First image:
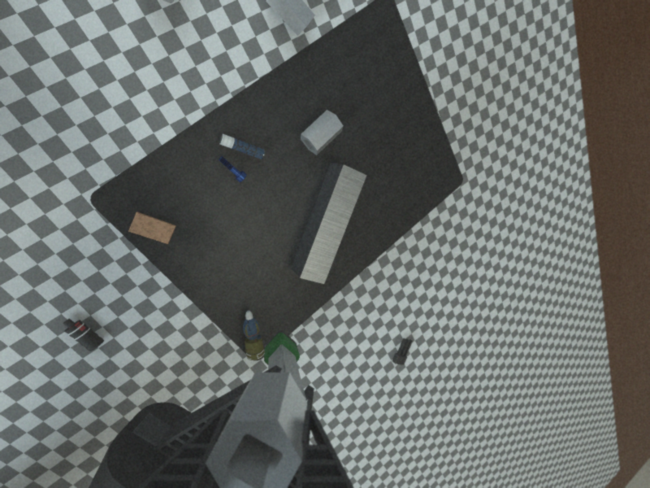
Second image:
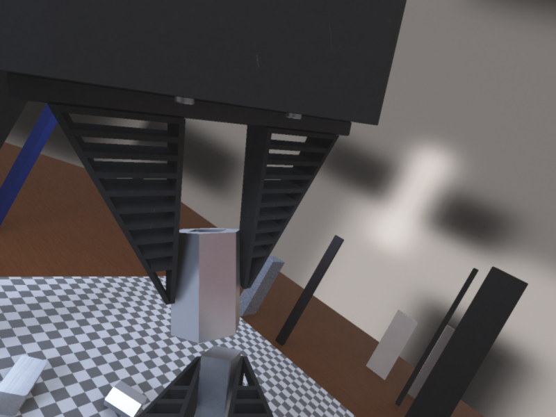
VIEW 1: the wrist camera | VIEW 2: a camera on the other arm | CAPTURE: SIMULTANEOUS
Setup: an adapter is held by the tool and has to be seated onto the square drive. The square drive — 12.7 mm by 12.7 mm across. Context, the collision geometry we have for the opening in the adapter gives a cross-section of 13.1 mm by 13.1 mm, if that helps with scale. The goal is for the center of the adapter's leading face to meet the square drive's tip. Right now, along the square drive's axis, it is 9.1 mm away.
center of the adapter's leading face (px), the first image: x=272, y=402
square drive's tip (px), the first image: x=286, y=401
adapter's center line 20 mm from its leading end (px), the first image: x=264, y=427
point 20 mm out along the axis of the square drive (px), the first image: x=288, y=421
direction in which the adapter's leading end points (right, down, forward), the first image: [-0.03, 0.01, 1.00]
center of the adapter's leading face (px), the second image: x=207, y=328
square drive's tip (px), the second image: x=222, y=352
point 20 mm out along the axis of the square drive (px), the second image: x=227, y=302
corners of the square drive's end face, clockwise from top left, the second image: x=200, y=355, x=214, y=345, x=241, y=350, x=231, y=361
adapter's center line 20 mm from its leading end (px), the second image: x=207, y=279
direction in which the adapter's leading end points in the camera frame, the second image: [-0.01, 1.00, 0.00]
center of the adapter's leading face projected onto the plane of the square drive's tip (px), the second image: x=204, y=351
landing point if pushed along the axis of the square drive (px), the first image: x=272, y=394

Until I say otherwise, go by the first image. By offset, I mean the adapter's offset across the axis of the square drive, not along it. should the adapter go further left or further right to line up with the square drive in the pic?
further right

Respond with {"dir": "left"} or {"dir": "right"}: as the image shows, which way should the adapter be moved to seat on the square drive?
{"dir": "right"}

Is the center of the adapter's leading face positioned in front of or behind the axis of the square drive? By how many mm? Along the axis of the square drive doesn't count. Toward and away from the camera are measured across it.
4 mm in front

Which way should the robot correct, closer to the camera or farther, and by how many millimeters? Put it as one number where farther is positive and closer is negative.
+4 mm

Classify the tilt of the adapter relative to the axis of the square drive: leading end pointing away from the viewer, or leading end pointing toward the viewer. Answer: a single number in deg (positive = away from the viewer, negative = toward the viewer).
-3

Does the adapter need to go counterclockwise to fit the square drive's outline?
No

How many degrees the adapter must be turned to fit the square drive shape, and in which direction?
13° clockwise

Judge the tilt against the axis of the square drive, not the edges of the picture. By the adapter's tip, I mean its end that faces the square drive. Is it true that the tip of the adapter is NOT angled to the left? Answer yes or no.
yes

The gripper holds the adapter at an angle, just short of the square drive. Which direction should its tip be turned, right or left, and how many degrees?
Left, 8 degrees
